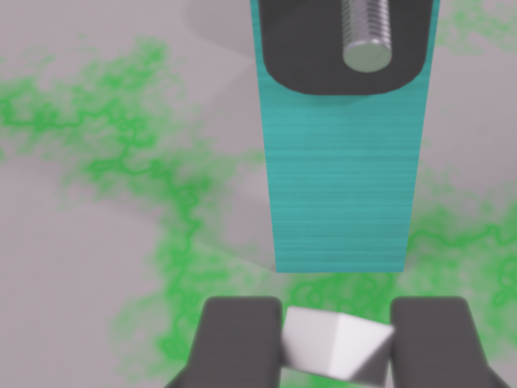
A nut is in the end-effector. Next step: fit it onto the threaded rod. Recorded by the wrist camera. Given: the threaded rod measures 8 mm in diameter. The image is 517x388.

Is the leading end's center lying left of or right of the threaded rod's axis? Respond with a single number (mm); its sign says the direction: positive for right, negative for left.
-4.8
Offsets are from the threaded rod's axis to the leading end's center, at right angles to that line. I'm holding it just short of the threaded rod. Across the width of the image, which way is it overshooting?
To the left.
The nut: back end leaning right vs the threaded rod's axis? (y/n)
No
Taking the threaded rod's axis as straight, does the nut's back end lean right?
No
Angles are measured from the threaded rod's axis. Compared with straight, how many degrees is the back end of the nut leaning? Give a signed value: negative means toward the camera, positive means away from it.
+18°
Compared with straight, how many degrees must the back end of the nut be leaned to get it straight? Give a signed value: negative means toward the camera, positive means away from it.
-18°
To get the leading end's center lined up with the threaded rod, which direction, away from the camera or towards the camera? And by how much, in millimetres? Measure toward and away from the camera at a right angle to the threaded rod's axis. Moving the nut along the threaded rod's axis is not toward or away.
Away, 3.3 mm
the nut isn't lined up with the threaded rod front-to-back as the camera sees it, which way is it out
forward, toward the camera
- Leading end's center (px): (341, 318)
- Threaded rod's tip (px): (367, 57)
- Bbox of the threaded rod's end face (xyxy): [344, 41, 391, 72]
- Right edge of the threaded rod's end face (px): (391, 56)
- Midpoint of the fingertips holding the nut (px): (336, 328)
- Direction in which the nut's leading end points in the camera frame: [0.20, -0.90, 0.39]
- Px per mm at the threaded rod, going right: 6.2
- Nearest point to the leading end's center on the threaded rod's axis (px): (380, 328)
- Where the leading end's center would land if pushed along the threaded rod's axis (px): (337, 45)
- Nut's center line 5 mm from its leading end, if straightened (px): (342, 359)
